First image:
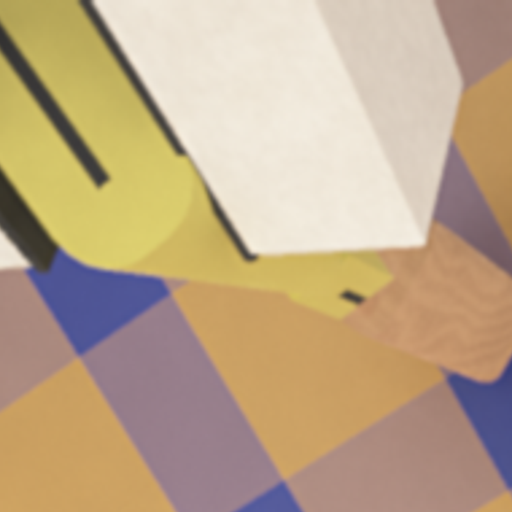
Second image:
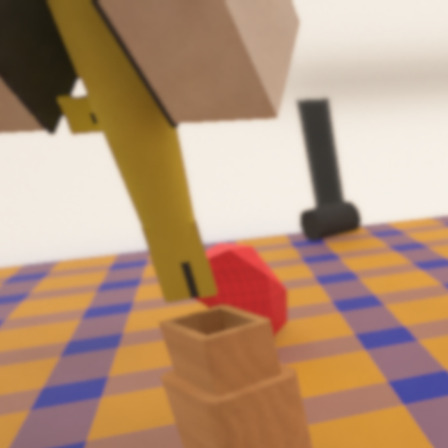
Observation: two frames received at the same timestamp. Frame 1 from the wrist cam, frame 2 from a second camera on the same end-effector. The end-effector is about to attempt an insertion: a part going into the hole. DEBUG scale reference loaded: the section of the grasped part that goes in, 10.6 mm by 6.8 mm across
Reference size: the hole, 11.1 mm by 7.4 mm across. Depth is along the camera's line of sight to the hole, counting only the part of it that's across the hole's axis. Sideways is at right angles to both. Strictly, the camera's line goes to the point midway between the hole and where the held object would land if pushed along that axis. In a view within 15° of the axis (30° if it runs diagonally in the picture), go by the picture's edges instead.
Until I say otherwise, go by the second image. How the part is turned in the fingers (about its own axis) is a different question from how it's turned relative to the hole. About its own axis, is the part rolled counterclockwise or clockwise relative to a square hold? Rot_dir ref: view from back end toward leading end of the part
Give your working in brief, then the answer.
Across its leading end, its midline runs from [165, 296] to [213, 288]
Square in the fingers, that would run from [168, 293] to [211, 290]
So it's rolled about 31° counterclockwise
So: Counterclockwise

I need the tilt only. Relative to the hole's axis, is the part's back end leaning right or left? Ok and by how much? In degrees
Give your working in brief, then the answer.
Leading end at [189, 292]
30 mm back along its center line: [116, 48]
If it were straight, that would be at [119, 48]
The difference has a component of 4.0 px left
At about 9.08 px/mm, that's 4.0 / 9.08 = 0.4 mm
Its back end leans asin(0.4 / 30) = 1° that way, so its leading end points right
So: 1 deg left

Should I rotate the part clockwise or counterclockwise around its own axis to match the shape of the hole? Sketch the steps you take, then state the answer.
Across its leading end, its midline runs from [165, 296] to [213, 288]
Matched to the hole, that would run from [167, 297] to [211, 286]
So it's rolled about 21° clockwise
So: Counterclockwise

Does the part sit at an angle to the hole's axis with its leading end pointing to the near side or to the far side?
Near side

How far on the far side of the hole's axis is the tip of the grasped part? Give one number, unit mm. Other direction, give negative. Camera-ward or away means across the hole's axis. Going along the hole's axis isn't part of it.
6.1

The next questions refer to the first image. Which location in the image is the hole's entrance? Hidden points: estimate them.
[300, 216]

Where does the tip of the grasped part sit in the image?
[336, 251]

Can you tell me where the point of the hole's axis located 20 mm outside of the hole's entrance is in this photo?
[173, 145]

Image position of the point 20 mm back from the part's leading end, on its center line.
[220, 191]

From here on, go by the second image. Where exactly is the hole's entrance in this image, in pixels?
[213, 321]

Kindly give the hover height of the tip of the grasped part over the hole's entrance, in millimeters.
3.1

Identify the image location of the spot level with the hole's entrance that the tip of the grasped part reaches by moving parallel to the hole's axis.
[195, 313]

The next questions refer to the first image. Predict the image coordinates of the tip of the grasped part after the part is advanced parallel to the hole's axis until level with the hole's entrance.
[351, 259]

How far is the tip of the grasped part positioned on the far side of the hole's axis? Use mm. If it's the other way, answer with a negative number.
-6.3

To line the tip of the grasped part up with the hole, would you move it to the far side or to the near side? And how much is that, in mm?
6.3 mm to the far side
